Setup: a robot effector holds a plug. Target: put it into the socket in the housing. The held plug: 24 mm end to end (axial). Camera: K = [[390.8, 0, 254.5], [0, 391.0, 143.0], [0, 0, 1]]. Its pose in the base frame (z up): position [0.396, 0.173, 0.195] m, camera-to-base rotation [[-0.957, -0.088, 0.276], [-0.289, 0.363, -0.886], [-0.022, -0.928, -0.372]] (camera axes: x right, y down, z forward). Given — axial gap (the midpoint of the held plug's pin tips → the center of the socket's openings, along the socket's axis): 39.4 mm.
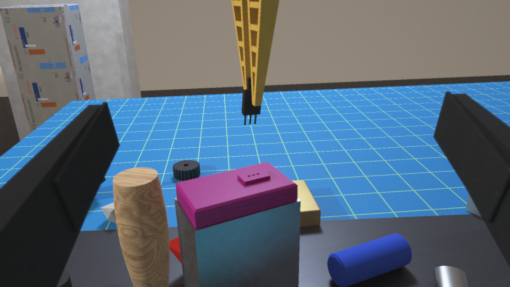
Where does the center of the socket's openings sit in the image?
[253, 174]
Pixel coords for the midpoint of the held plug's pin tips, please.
[249, 124]
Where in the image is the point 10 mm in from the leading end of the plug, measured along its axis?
[251, 110]
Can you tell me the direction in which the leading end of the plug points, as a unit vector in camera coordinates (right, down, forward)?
[-0.08, 0.84, 0.53]
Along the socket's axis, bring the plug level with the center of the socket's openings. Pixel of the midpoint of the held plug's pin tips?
[251, 177]
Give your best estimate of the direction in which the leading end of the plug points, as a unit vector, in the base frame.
[0.15, -0.14, -0.98]
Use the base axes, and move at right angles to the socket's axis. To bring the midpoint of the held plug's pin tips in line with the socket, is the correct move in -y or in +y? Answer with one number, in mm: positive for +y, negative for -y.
-4.7
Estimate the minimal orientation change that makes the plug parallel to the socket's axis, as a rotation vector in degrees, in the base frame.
[8, 9, 0]
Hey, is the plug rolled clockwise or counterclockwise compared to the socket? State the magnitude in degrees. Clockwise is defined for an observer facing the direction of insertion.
Can't tell exactly from this view: probably between 26.0 degrees clockwise and 12.0 degrees counterclockwise. A closer look or another angle would help.
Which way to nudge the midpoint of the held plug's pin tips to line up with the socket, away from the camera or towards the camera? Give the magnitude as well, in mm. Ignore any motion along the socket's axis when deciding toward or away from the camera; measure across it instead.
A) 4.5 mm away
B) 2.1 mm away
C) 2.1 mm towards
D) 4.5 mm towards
A
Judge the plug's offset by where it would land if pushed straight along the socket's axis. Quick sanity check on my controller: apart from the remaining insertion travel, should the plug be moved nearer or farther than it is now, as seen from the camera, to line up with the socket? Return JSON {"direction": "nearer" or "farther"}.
{"direction": "farther"}
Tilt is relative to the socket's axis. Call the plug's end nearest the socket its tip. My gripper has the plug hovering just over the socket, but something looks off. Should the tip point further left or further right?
Further right.
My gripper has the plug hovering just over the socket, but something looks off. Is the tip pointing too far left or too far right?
Too far left.
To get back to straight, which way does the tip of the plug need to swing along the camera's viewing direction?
Toward the camera
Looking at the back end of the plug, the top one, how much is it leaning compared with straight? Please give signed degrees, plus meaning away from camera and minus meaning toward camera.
-10.3°
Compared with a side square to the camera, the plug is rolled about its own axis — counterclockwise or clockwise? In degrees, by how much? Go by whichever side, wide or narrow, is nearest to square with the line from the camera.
Unclear from this view: probably between 16.0 degrees counterclockwise and 54.0 degrees counterclockwise. I'd look again from closer, or from another side.
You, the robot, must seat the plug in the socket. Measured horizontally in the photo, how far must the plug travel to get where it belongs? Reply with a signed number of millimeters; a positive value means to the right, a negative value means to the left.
+1.6 mm
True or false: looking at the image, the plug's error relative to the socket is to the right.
False
